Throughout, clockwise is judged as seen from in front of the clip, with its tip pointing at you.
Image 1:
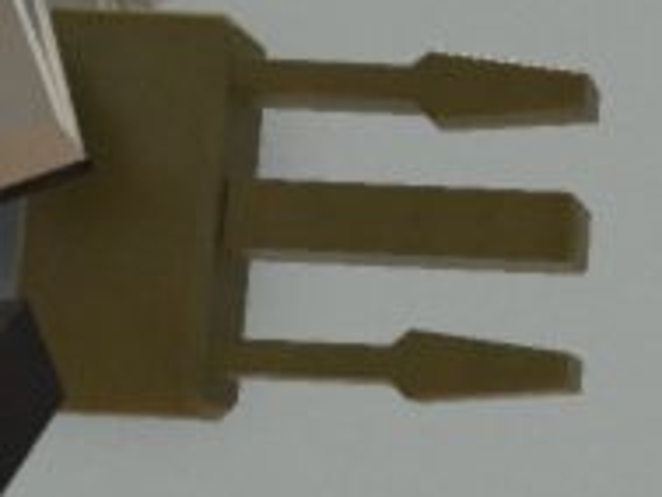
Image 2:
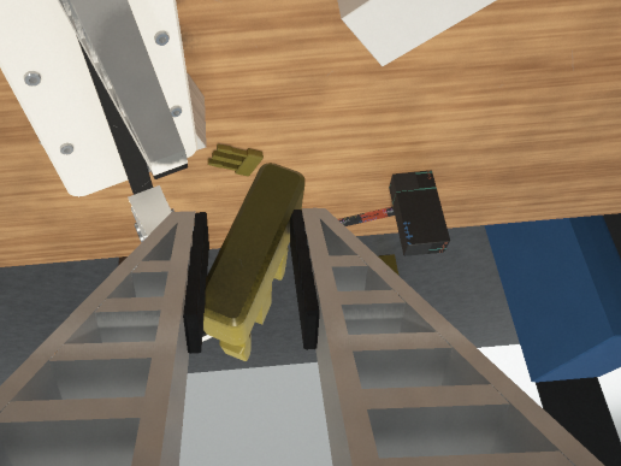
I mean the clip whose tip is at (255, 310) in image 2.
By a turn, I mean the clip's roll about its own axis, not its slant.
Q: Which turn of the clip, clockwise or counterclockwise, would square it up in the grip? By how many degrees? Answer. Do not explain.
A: 24° clockwise
